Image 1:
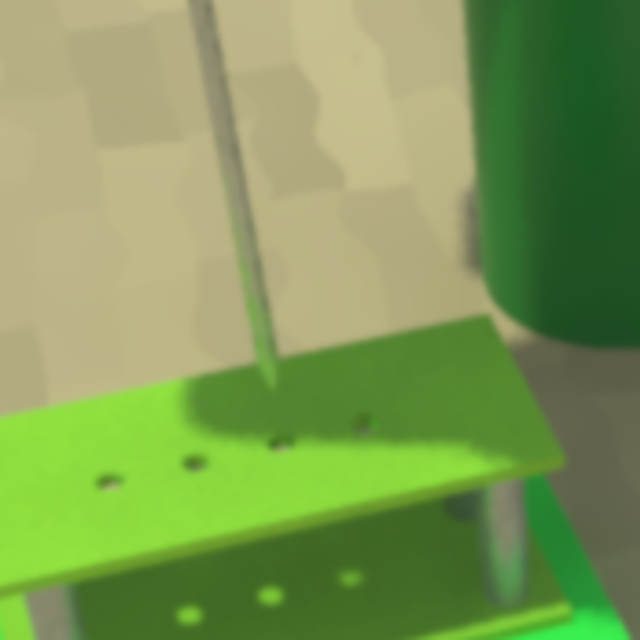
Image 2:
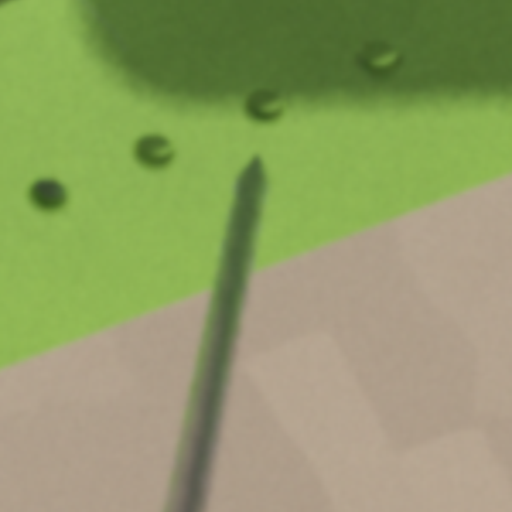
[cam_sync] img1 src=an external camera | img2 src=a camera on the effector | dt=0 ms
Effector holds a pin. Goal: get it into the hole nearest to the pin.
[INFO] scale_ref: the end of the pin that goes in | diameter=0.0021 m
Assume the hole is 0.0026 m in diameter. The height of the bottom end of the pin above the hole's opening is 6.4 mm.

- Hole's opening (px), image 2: (264, 107)
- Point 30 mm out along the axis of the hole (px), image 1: (245, 192)
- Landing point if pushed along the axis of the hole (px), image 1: (281, 442)
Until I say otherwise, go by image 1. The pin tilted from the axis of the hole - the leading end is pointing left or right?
Right
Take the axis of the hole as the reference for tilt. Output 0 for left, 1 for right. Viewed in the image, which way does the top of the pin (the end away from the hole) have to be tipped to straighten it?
1
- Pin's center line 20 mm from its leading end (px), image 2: (218, 349)
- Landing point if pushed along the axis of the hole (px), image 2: (264, 106)
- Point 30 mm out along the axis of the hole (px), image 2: (226, 393)
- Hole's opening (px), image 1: (281, 442)
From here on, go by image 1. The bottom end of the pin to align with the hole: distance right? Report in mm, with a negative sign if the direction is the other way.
0
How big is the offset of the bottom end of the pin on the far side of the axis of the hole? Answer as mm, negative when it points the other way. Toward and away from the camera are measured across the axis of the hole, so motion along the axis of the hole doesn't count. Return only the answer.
0
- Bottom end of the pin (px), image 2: (257, 156)
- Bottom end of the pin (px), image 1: (274, 392)
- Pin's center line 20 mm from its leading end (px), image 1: (242, 224)
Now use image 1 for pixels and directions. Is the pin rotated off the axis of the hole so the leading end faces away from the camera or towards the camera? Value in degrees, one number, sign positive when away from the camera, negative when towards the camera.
-1
